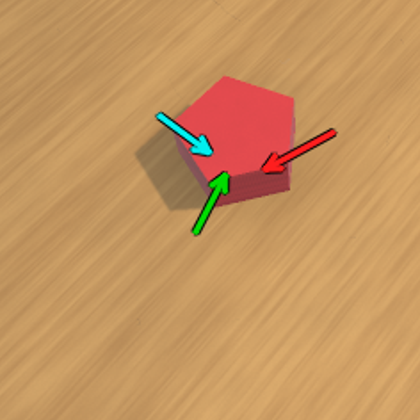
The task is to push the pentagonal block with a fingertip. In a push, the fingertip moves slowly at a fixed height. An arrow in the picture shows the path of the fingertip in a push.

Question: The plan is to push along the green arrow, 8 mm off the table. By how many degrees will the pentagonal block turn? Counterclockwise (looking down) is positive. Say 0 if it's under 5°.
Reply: 0
